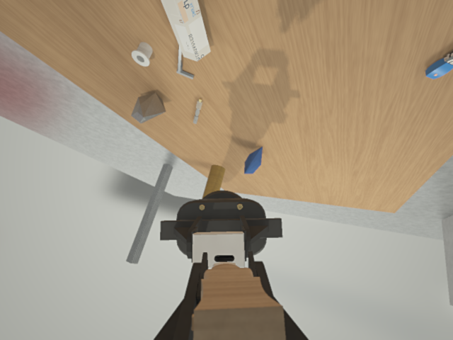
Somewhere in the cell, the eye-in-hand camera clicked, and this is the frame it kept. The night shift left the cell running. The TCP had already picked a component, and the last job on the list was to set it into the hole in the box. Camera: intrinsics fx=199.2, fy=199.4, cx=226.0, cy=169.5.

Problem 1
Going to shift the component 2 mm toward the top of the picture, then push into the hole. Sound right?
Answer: No. That move goes the wrong way. Swing the component's back end 3 degrees to the left, pivoting on its tip. Shift the component 2 mm toward the bottom of the picture. Then guide it straight in.

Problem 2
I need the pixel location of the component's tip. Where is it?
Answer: [223, 263]

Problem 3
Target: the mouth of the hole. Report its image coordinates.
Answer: [224, 258]

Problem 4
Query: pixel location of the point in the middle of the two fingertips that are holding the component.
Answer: [228, 271]

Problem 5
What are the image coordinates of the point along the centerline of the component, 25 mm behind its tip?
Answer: [227, 278]

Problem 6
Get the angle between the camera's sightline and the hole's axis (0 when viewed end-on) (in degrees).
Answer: 9 degrees

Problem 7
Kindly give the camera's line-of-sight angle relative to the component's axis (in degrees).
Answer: 11 degrees

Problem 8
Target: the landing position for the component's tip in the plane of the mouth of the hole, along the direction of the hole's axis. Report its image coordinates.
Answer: [224, 255]

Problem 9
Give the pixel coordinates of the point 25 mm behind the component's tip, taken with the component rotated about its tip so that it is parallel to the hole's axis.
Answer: [222, 278]
